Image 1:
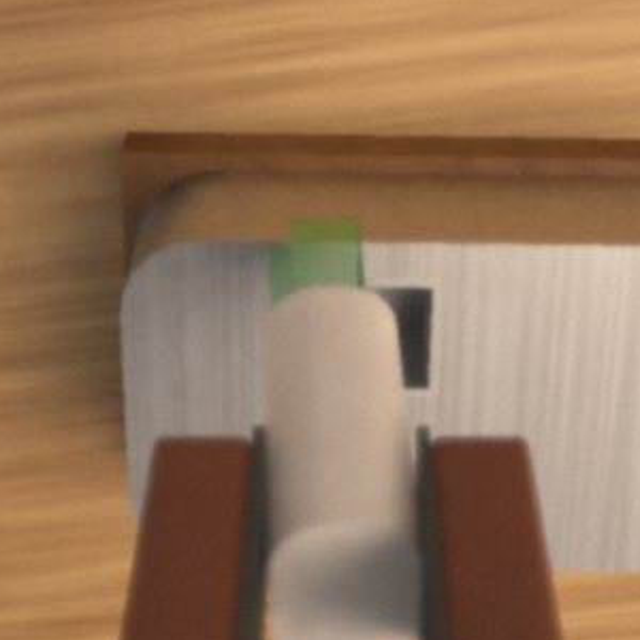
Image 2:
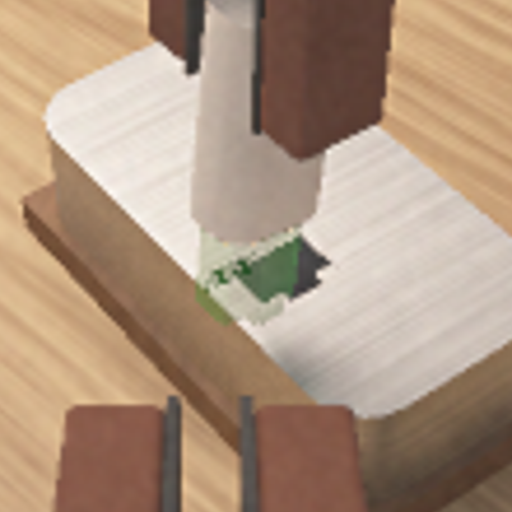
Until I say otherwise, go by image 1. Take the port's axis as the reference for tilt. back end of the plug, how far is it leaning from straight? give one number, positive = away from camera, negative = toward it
+10°
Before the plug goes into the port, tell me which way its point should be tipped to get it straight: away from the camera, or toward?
Away
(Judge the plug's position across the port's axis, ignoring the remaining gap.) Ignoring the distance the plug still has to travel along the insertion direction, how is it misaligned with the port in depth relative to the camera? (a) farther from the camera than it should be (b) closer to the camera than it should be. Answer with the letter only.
b
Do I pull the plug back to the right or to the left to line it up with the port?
right
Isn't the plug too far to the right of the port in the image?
No
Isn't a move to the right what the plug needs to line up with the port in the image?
Yes
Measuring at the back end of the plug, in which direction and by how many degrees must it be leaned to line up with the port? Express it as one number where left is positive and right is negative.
+2°
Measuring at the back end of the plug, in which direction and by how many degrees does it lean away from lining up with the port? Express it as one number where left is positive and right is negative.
-2°
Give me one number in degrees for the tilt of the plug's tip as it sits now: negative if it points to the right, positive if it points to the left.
+2°
